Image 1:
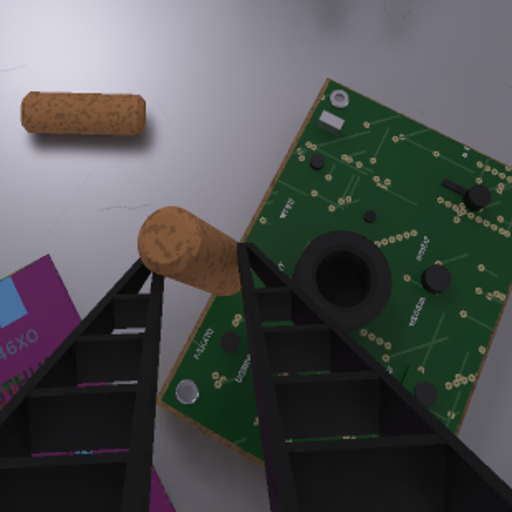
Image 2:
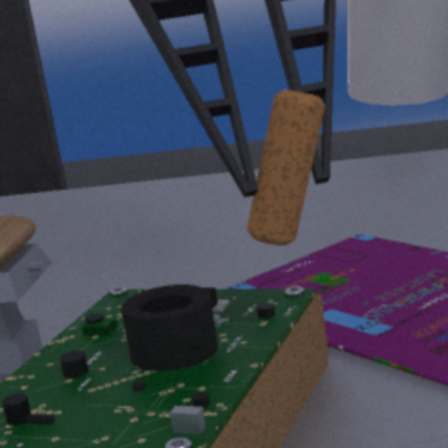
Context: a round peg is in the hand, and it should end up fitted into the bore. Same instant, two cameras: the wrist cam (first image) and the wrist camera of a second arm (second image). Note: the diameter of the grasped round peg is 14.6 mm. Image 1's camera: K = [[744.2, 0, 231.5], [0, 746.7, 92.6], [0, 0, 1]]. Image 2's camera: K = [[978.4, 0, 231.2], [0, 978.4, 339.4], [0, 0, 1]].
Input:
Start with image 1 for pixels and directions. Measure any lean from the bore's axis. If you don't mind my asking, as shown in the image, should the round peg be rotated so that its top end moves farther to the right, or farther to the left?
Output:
Its top end should move 19° farther to the right.
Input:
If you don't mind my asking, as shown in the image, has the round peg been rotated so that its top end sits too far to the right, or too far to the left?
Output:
Its top end sits 19° too far to the left.
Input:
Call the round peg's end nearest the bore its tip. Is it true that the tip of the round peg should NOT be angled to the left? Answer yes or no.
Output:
no
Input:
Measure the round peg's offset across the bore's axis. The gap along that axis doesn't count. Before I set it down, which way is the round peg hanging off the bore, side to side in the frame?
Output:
Left
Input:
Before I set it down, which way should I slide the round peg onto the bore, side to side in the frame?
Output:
Right
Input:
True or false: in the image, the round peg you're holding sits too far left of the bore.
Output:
True
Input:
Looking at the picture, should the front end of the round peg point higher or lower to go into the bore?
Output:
lower
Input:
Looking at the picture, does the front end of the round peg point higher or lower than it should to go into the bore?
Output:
higher
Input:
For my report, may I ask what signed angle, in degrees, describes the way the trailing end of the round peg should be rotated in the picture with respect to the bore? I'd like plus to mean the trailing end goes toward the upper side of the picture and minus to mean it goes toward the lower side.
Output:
+2°
